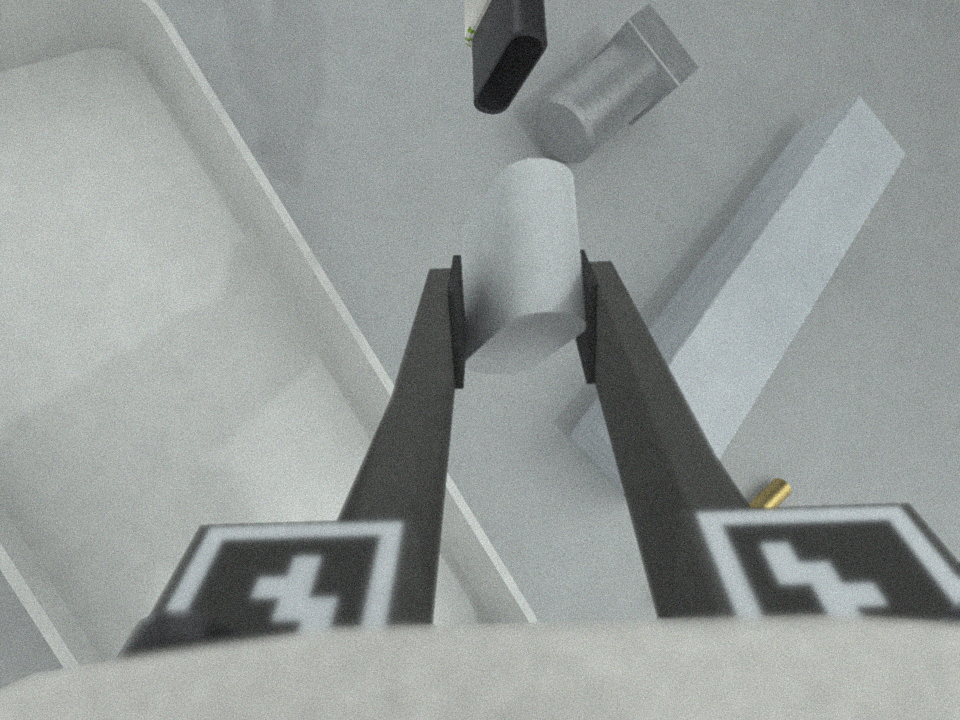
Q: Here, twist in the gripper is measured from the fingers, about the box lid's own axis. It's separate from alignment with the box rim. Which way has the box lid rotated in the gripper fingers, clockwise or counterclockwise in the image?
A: Clockwise
